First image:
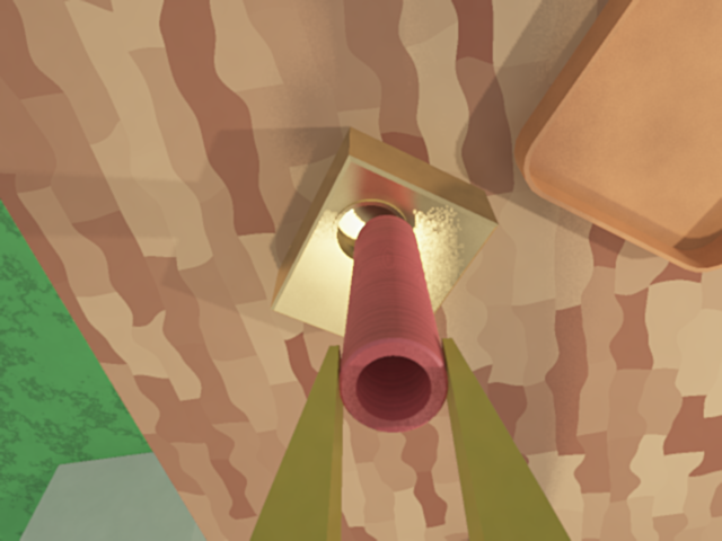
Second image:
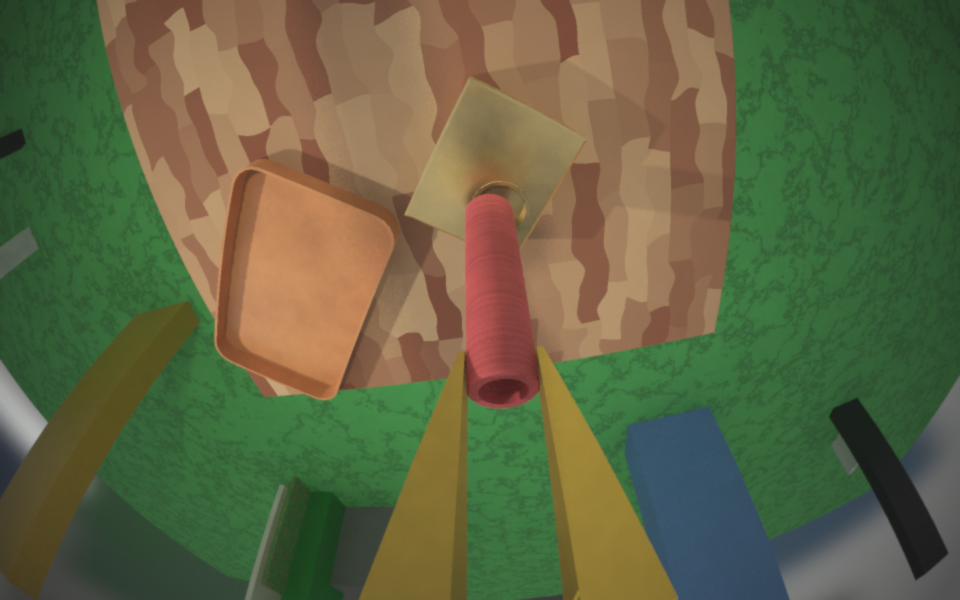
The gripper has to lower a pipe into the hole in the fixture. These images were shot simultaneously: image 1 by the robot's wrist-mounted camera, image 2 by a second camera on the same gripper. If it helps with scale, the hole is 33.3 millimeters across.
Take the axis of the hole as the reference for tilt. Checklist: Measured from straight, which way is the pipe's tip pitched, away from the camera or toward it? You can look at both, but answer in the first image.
The tip is pitched 13° away from the camera.
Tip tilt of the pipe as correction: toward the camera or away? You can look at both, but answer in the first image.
As correction, the tip should be tilted 13° toward the camera.
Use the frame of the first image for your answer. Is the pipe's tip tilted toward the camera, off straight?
No.
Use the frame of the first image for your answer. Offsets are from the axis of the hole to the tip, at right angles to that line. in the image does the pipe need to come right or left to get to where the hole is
left
